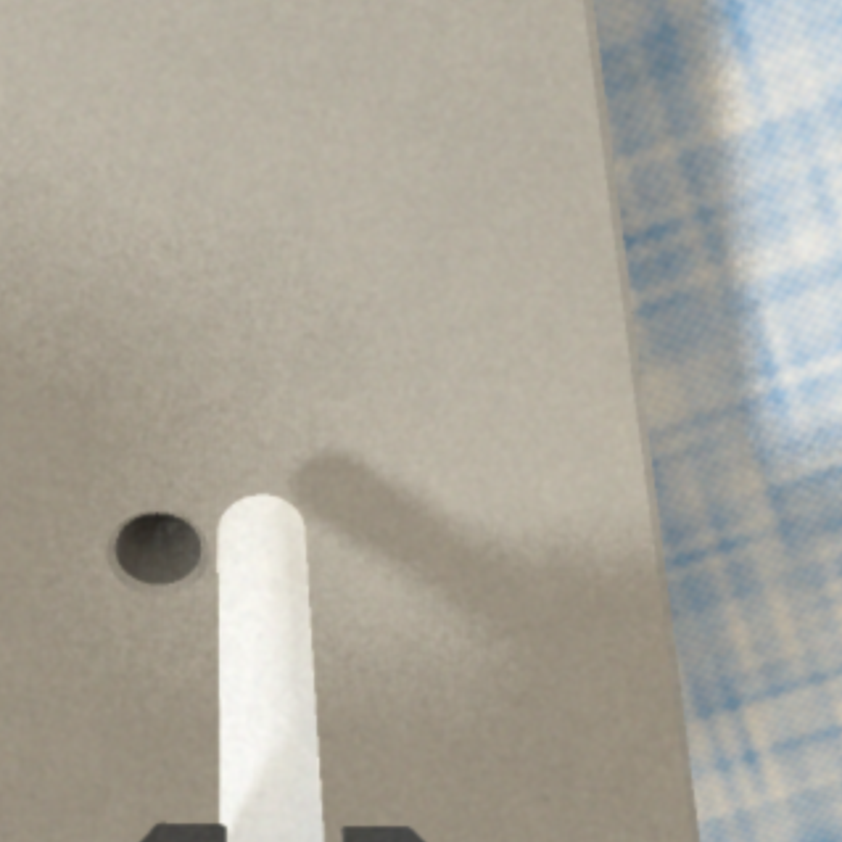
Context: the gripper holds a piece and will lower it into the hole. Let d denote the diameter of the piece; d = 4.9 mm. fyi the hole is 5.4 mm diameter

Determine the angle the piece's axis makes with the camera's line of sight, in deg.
32.7°

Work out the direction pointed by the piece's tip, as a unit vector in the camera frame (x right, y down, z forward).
[0.00, -0.60, 0.80]

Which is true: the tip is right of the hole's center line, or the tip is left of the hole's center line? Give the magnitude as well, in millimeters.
Right, 6.1 mm

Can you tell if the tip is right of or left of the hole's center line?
Right

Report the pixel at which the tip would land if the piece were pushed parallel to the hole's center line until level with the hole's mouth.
[258, 435]

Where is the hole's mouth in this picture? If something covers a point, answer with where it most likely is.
[158, 553]

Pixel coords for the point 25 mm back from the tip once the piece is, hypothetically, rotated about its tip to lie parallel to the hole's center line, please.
[268, 806]

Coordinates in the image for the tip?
[261, 528]

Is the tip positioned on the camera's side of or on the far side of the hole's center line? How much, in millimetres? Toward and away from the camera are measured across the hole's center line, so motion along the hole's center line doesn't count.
Camera's side, 8.6 mm

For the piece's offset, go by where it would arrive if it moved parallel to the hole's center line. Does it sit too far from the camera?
No.
